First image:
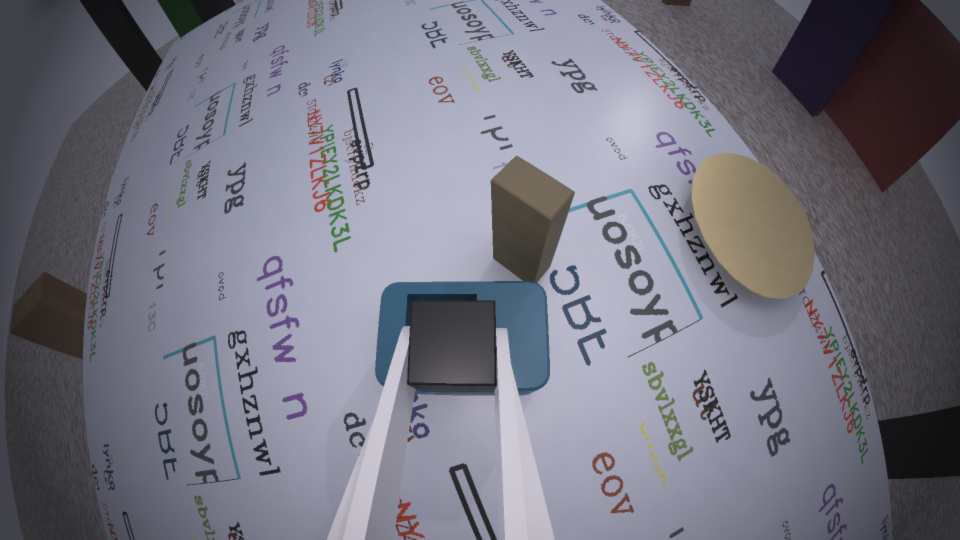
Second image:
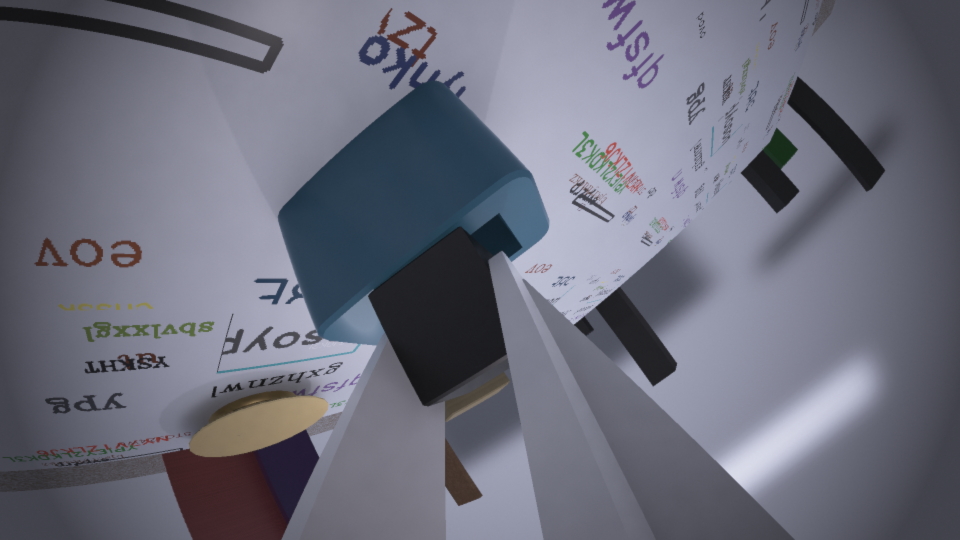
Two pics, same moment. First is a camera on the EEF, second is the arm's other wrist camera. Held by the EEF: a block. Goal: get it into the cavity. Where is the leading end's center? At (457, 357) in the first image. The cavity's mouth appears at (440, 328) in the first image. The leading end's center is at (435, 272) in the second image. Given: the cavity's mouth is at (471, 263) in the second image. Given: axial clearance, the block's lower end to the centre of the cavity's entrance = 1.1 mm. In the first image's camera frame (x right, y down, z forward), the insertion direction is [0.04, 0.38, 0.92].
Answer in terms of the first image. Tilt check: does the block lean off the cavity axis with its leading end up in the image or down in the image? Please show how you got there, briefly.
Leading end at (457, 357)
30 mm back along its center line: (452, 342)
If it were straight, that would be at (447, 344)
The difference has a component of 2.6 px up in the image
At about 3.05 px/mm, that's 2.6 / 3.05 = 0.9 mm
Its tail end leans asin(0.9 / 30) = 2° that way, so its leading end points down in the image
Answer: Down
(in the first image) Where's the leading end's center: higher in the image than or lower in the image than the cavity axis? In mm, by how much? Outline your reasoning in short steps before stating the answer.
Leading end at (457, 357), cavity at (440, 328)
Gap along the axis ≈ 1.1 mm
Pushed straight in, it lands at (458, 358)
Its miss has a component of 29.6 px down in the image
Scale that way ≈ 2.39 px/mm
Offset = 29.6 / 2.39 = 12.4 mm
Answer: 12.4 mm lower
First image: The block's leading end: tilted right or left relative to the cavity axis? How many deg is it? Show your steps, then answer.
Leading end at (457, 357)
30 mm back along its center line: (452, 342)
If it were straight, that would be at (447, 344)
The difference has a component of 4.1 px right
At about 3.09 px/mm, that's 4.1 / 3.09 = 1.3 mm
Its tail end leans asin(1.3 / 30) = 2° that way, so its leading end points left
Answer: 2° left
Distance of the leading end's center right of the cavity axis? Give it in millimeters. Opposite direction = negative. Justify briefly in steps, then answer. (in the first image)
Leading end at (457, 357), cavity at (440, 328)
Gap along the axis ≈ 1.1 mm
Pushed straight in, it lands at (458, 358)
Its miss has a component of 18.7 px right
Scale that way ≈ 2.42 px/mm
Offset = 18.7 / 2.42 = 7.7 mm
Answer: 7.7
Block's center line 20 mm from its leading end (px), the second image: (473, 336)
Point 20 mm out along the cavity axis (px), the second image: (509, 318)
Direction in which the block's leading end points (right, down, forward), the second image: [-0.51, -0.80, 0.33]
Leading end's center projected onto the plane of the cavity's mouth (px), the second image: (433, 269)
